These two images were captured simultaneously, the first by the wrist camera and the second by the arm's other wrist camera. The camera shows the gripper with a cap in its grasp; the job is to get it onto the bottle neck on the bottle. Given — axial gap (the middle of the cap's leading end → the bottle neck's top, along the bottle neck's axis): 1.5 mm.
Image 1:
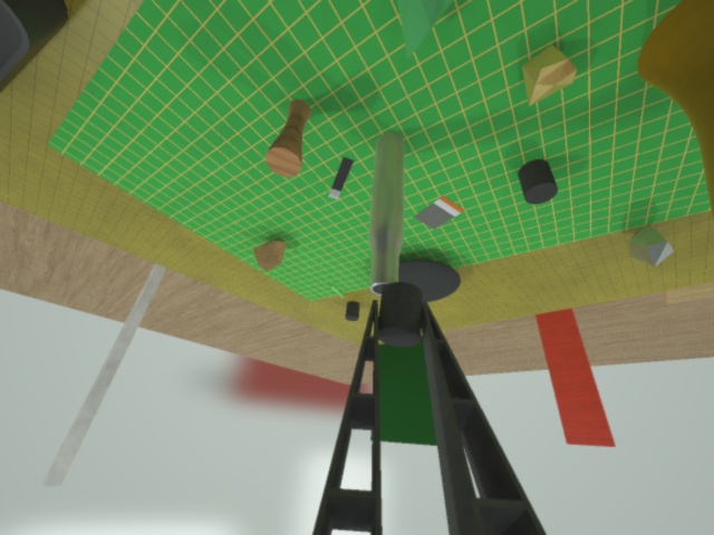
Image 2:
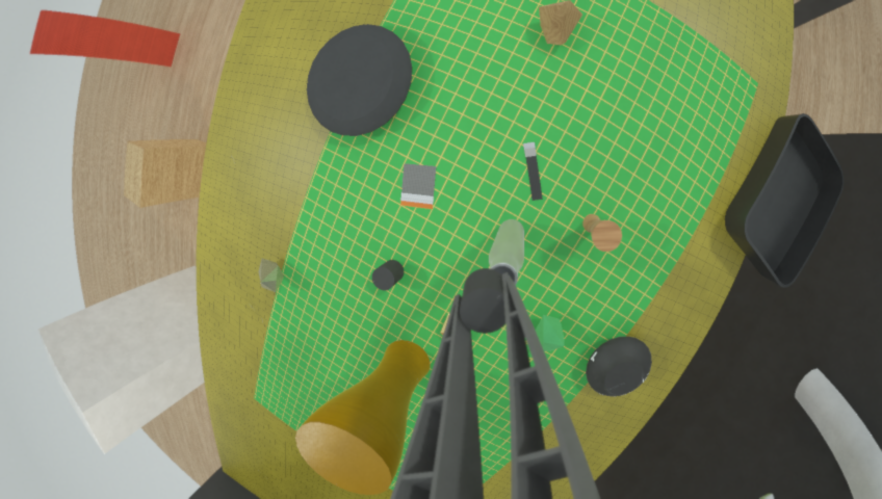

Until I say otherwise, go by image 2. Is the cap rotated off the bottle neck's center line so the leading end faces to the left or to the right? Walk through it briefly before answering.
Leading end at x=485, y=288
20 mm back along its center line: x=485, y=307
If it were straight, that would be at x=479, y=305
The difference has a component of 5.9 px to the right
At about 2.53 px/mm, that's 5.9 / 2.53 = 2.3 mm
Its back end leans asin(2.3 / 20) = 7° that way, so its leading end points to the left
Answer: left
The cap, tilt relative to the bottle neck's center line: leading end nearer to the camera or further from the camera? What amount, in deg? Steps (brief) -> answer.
Leading end at x=485, y=288
20 mm back along its center line: x=485, y=307
If it were straight, that would be at x=479, y=305
The difference has a component of 0.5 px further from the camera
At about 2.31 px/mm, that's 0.5 / 2.31 = 0.2 mm
Its back end leans asin(0.2 / 20) = 1° that way, so its leading end points nearer to the camera
Answer: nearer, 1 deg
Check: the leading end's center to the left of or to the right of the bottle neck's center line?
left
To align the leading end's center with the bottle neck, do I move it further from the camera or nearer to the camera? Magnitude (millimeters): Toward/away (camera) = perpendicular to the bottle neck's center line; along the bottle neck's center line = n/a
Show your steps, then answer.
Image 2: leading end at x=485, y=288, bottle neck at x=502, y=278
Image 1: leading end at x=402, y=293, bottle neck at x=384, y=289
Let g be the gap along the axis, d the offset away from image 2's camera, and s the offset to the right in image 2
s ≈ -6.1 mm
In image 2 it looks 6.1 mm out along the axis: 0.32 g + 0.94 d + 0.06 s = 6.1
In image 1 it looks 1.2 mm out along the axis: 0.89 g - 0.33 d - 0.32 s = 1.2
Solving: g = 1.5 mm, d = 6.4 mm
Answer: nearer, 6.4 mm
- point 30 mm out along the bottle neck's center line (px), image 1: x=381, y=350
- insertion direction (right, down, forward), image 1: [0.08, -0.85, 0.52]
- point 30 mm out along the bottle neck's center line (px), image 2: x=496, y=304
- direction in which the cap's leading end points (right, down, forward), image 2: [0.14, -0.26, 0.96]
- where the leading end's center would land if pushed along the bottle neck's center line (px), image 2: x=485, y=287
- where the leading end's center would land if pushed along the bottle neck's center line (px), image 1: x=402, y=290
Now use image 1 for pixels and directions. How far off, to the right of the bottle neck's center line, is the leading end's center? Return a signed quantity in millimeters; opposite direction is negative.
8.8
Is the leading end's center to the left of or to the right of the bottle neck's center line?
right
